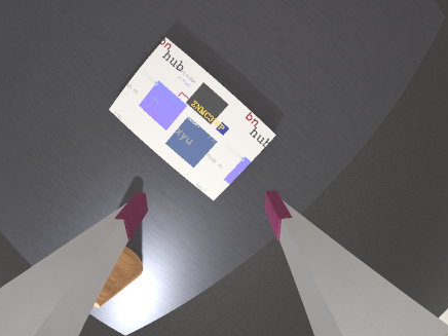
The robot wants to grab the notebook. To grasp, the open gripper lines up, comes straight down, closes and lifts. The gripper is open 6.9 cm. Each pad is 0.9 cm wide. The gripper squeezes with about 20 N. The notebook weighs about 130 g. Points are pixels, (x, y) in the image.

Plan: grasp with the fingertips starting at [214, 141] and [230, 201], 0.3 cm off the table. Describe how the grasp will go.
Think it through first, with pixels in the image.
Way in: a finger hits the notebook at [220, 141].
Answer: A finger hits the notebook on the way in.
